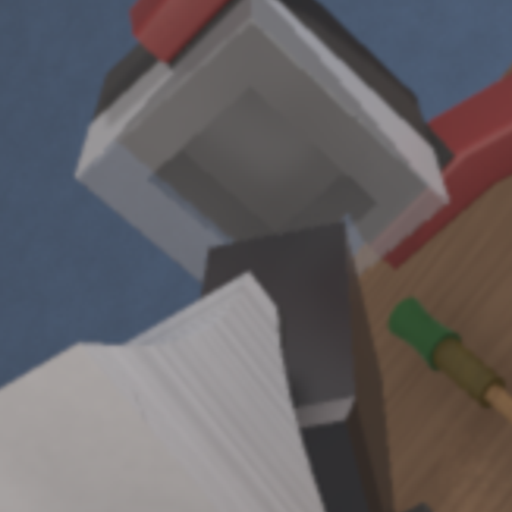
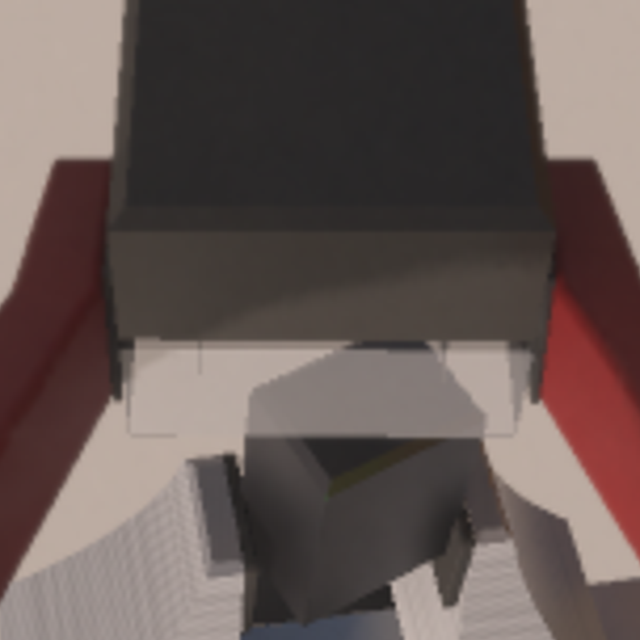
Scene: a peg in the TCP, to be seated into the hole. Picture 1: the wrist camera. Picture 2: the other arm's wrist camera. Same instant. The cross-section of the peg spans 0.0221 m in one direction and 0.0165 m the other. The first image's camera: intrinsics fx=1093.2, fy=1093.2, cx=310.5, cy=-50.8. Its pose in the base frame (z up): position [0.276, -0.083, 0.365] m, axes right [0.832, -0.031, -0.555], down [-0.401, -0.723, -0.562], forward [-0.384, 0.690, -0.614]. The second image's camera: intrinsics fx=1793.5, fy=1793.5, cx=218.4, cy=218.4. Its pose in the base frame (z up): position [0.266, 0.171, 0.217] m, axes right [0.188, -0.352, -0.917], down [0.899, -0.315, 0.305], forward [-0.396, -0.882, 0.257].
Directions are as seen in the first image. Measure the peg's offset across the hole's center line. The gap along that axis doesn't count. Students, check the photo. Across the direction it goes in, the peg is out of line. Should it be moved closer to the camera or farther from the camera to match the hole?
Closer
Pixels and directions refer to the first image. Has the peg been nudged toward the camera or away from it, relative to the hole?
Away from it
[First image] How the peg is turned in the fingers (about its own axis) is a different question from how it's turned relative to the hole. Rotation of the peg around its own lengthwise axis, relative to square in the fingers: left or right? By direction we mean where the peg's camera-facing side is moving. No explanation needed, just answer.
right
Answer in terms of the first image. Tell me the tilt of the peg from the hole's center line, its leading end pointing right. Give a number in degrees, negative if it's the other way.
3
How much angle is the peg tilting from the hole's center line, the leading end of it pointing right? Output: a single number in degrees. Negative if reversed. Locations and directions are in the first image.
3
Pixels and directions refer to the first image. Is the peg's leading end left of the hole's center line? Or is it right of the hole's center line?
right
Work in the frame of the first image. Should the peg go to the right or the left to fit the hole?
It should go to the left.
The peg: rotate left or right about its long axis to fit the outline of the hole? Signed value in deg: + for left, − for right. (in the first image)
31
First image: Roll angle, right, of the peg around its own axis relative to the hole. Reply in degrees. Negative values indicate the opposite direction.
31
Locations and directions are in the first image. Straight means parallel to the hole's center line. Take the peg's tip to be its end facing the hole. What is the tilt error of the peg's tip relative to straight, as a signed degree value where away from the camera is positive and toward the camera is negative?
+3°
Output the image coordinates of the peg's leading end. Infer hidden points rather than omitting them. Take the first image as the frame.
[297, 307]
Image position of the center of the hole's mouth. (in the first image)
[264, 191]
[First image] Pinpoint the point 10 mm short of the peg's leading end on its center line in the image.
[296, 359]
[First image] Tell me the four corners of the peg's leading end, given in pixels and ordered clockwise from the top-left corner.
[221, 248], [336, 226], [370, 364], [259, 385]
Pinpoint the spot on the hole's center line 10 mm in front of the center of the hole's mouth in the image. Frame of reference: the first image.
[264, 233]
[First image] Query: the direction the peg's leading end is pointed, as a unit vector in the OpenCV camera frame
[0.00, -0.27, 0.96]
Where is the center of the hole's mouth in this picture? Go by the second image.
[319, 306]
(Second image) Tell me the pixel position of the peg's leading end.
[370, 398]
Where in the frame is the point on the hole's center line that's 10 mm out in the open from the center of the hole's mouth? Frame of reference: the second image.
[317, 360]
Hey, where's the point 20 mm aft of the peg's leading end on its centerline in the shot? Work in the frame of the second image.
[351, 489]
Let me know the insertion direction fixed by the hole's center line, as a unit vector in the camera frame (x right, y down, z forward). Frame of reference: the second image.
[-0.02, -0.64, -0.77]
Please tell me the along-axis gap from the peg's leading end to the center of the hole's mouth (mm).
19
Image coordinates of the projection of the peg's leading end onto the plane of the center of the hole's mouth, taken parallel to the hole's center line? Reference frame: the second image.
[377, 301]
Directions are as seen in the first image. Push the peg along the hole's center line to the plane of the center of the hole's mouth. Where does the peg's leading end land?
[292, 222]
